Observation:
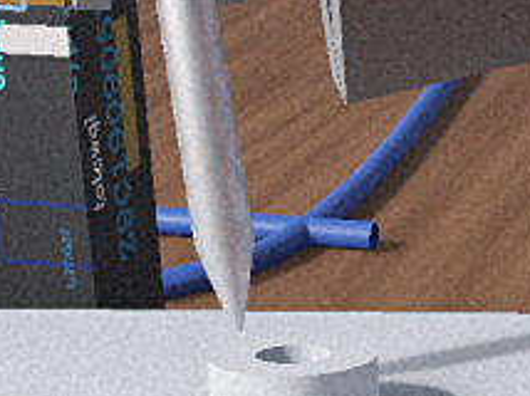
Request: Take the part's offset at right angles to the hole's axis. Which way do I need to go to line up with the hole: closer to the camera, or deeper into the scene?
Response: Closer to the camera.
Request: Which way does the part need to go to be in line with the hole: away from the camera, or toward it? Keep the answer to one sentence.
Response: It needs to go toward the camera.
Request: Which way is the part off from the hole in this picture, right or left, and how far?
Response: Left, 4.3 mm
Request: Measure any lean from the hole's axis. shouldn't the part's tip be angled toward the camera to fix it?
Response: no
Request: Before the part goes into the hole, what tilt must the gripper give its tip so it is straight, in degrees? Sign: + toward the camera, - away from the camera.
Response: -11°
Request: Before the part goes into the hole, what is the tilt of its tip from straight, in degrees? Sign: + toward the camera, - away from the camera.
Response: +11°
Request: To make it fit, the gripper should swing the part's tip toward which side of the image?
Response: Left
